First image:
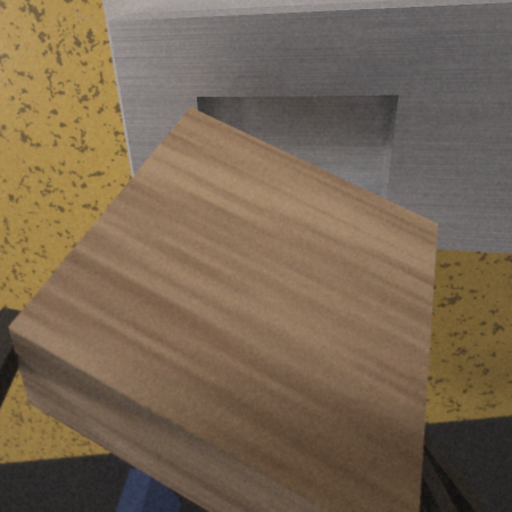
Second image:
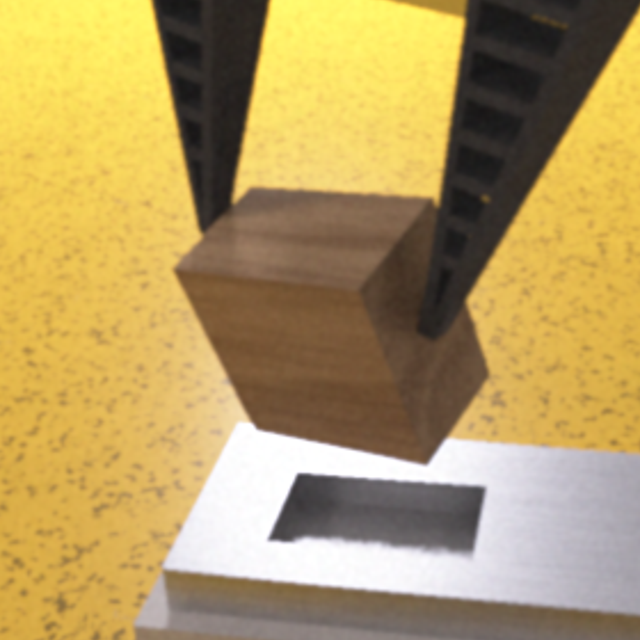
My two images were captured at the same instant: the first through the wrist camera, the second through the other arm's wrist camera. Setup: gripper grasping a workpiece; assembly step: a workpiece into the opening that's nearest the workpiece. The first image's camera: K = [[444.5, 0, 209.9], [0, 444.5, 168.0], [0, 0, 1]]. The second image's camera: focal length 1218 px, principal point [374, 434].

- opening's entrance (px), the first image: [292, 152]
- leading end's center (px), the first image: [281, 211]
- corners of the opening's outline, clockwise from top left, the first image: [196, 96], [398, 95], [385, 206], [205, 199]
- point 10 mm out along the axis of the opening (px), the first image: [290, 175]
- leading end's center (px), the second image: [370, 404]
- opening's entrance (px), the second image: [379, 513]
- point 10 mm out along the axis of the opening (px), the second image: [377, 467]
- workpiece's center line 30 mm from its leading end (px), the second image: [313, 266]
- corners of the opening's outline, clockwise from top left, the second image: [296, 470], [487, 485], [472, 561], [264, 542]
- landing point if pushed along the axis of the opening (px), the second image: [374, 511]
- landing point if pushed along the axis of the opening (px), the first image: [287, 150]
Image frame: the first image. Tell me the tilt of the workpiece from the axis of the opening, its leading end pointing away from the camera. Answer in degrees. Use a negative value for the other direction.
-13.5
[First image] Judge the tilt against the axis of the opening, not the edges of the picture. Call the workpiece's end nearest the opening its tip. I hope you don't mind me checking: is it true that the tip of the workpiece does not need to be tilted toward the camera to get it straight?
Yes
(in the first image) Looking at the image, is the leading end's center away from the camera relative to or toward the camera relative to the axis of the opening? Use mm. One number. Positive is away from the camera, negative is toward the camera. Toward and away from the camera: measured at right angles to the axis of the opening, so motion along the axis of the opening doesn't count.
0
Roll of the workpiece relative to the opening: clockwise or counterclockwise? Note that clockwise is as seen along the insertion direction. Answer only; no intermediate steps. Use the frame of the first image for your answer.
clockwise
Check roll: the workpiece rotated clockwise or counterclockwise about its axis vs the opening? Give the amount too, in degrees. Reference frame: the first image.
clockwise, 22.3°
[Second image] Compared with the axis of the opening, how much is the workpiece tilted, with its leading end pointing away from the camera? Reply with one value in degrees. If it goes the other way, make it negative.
9.6
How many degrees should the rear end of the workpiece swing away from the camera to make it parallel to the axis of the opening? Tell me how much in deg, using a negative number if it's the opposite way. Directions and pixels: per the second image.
9.6
